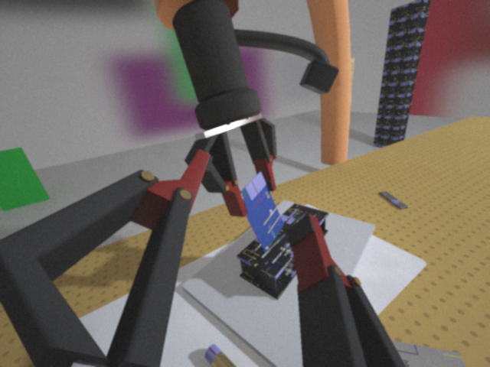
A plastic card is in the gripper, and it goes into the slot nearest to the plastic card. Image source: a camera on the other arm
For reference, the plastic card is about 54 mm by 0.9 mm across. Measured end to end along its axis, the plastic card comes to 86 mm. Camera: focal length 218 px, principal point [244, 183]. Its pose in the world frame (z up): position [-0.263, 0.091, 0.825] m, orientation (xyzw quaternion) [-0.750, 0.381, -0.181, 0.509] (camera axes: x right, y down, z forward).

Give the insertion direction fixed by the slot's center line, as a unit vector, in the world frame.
[0.00, 0.00, -1.00]
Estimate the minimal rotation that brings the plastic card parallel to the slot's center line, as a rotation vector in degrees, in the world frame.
[14, 10, 0]
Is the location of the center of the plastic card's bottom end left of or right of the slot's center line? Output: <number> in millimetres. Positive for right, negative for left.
1.0
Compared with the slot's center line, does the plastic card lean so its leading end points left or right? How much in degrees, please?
17 degrees right
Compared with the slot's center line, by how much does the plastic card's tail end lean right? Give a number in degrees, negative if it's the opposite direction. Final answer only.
-17
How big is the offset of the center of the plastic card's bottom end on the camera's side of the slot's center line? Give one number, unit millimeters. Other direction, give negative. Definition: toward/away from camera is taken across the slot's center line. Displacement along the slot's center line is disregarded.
2.7
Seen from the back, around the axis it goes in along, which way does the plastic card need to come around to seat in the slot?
Clockwise
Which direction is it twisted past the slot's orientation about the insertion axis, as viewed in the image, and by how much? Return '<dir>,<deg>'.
counterclockwise,5
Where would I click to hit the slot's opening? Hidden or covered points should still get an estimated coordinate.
[275, 245]
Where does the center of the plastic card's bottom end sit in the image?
[275, 237]
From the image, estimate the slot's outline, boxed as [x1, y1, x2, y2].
[262, 233, 286, 257]
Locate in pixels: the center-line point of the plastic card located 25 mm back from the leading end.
[268, 223]
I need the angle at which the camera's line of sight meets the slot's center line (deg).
49
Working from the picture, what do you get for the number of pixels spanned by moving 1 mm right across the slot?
0.7
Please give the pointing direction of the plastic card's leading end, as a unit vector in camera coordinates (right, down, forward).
[0.41, 0.84, 0.35]
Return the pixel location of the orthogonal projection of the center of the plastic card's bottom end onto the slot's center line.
[274, 236]
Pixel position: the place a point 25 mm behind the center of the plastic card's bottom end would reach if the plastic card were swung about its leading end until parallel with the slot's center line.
[274, 222]
